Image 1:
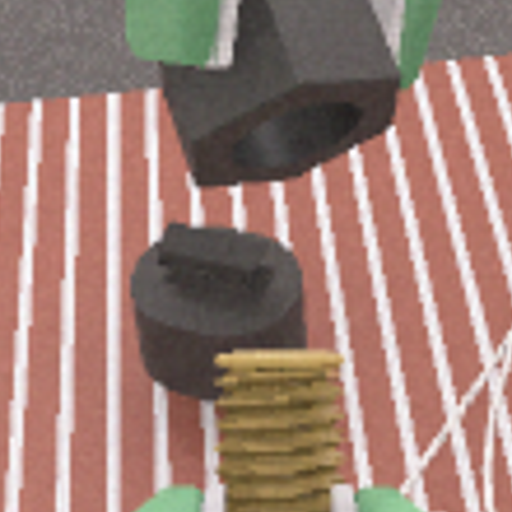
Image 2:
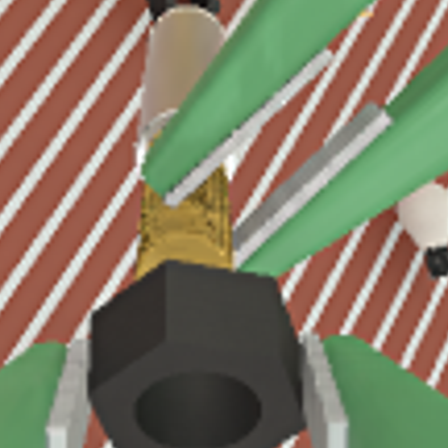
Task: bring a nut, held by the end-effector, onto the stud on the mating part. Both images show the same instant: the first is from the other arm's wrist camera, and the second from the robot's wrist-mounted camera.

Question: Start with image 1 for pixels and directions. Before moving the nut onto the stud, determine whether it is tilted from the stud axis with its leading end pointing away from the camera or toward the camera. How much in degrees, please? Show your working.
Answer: If it were straight, the nut would be seen about 95° from end-on
It's seen about 111° from end-on
Its back end leans 111 - 95 = 16° away from the camera, so its leading end points toward the camera
Answer: 16° toward
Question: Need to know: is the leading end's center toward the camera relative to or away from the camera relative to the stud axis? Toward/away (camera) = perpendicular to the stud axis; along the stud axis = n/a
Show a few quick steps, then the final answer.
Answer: Image 1: leading end at (296, 136), stud at (279, 354)
Image 2: leading end at (196, 328), stud at (184, 283)
Let g be the gap along the axis, d the offset away from image 1's camera, and s the offset to the right in image 1
s ≈ 2.2 mm
In image 1 it looks 25.4 mm out along the axis: 1.0 g + 0.05 d = 25.4
In image 2 it looks 1.7 mm across the axis (right is positive): -0.73 d - 0.68 s = 1.7
Solving: g = 25.6 mm, d = -4.4 mm
Answer: Toward
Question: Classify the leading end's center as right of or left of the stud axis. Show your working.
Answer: Leading end at (296, 136), stud at (279, 354)
Gap along the axis ≈ 25.6 mm
Pushed straight on, it lands at (297, 356)
Its miss has a component of 18.5 px right
Scale that way ≈ 8.5 px/mm
Offset = 18.5 / 8.5 = 2.2 mm
Answer: Right
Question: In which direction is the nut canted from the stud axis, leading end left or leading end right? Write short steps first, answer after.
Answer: Leading end at (296, 136)
10 mm back along its center line: (269, 63)
If it were straight, that would be at (296, 52)
The difference has a component of 26.7 px left
At about 8.32 px/mm, that's 26.7 / 8.32 = 3.2 mm
Its back end leans asin(3.2 / 10) = 19° that way, so its leading end points right
Answer: Right
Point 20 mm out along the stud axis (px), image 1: (278, 185)
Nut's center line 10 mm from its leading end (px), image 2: (197, 389)
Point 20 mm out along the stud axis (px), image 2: (184, 341)
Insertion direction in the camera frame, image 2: [-0.01, -0.22, 0.97]
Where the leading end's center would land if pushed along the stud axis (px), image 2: (196, 255)
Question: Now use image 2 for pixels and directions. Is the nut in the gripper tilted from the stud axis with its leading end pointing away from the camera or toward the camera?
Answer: Toward
